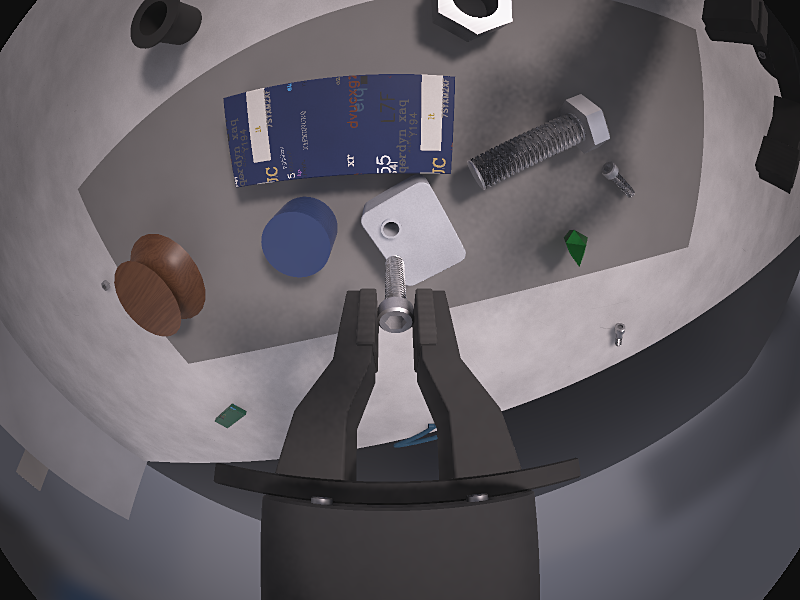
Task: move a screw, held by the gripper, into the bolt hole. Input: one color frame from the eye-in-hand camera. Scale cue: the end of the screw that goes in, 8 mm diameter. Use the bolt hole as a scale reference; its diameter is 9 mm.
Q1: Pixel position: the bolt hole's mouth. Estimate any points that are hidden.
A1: [391, 229]
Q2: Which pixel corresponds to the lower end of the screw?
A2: [394, 262]
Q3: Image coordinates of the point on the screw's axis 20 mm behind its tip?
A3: [395, 294]
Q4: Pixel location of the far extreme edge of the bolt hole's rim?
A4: [391, 236]
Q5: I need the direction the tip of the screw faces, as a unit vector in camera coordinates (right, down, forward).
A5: [-0.02, -0.68, 0.74]
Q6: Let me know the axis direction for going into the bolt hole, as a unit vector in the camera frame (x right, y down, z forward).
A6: [-0.04, -0.59, 0.80]
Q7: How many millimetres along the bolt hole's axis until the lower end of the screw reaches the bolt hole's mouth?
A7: 44 mm
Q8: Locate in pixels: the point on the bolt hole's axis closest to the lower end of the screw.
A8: [393, 269]
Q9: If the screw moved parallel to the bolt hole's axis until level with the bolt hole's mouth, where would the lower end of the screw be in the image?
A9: [392, 223]
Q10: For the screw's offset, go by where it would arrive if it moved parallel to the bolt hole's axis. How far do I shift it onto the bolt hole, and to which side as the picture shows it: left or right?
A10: 1 mm to the left
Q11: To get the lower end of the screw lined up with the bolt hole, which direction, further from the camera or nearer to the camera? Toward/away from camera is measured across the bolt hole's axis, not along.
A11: further
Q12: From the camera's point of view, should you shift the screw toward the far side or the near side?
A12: The far side
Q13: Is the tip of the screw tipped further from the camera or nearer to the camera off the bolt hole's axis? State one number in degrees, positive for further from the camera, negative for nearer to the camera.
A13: -6
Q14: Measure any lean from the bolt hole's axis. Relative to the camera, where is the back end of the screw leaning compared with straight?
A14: Away from the camera
